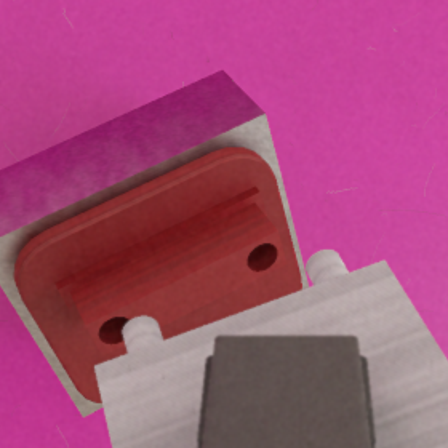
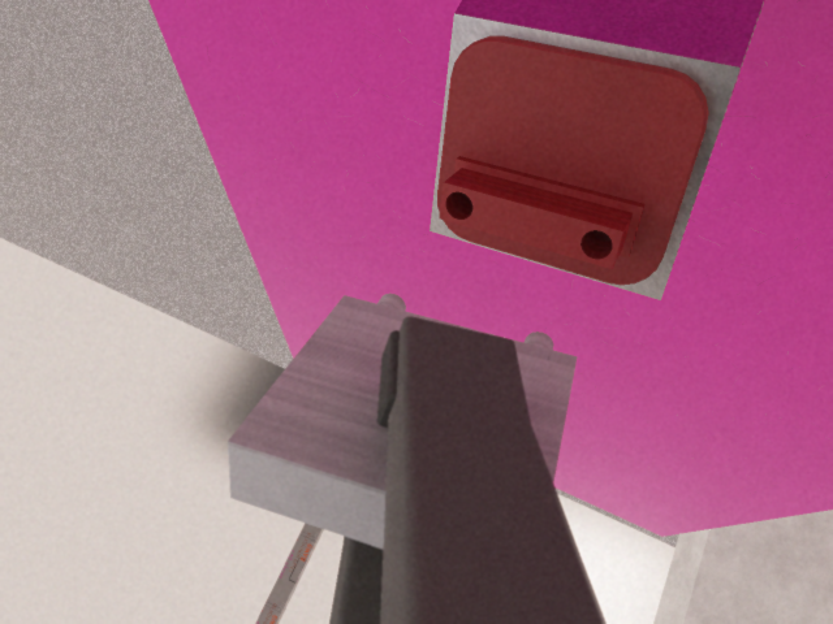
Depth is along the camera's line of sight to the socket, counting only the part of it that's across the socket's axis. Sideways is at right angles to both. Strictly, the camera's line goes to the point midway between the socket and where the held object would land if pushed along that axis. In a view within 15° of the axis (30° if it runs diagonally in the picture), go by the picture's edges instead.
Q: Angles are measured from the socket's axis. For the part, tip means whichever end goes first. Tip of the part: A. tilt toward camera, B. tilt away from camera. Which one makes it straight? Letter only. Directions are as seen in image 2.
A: A
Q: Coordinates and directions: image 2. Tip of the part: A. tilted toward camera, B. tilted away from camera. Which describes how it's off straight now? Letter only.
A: B
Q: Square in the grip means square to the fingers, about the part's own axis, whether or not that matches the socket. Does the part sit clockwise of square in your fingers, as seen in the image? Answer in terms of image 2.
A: No
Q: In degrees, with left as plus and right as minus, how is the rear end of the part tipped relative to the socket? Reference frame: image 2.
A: -7°
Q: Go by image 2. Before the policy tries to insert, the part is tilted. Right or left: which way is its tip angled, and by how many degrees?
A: Left, 7 degrees
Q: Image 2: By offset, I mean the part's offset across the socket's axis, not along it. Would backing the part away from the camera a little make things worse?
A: Yes
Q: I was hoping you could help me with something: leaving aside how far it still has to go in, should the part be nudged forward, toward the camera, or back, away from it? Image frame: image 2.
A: forward
